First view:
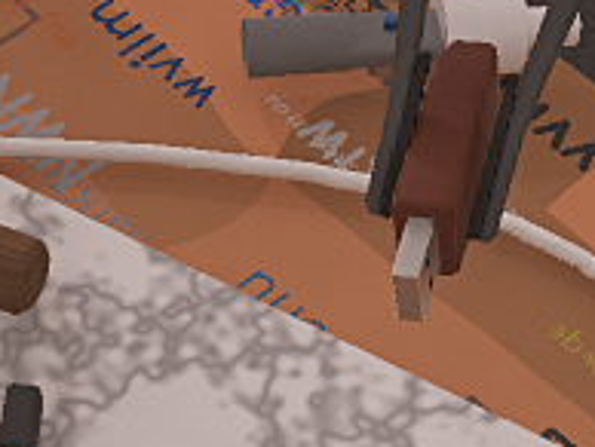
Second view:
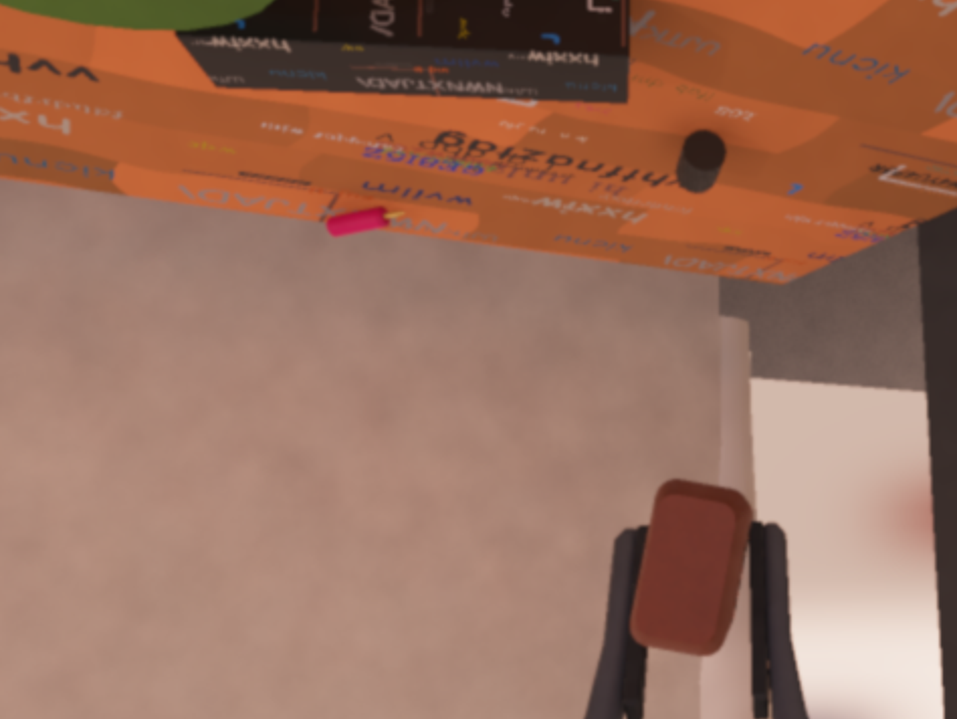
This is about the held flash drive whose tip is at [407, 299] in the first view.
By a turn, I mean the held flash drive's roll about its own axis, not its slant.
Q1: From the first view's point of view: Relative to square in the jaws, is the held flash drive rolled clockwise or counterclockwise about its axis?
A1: counterclockwise
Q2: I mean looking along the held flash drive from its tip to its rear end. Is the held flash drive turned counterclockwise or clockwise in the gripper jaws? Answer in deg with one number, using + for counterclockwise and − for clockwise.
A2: 12.6
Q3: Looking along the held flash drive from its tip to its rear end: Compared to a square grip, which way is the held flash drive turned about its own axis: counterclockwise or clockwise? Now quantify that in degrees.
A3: 12.6° counterclockwise
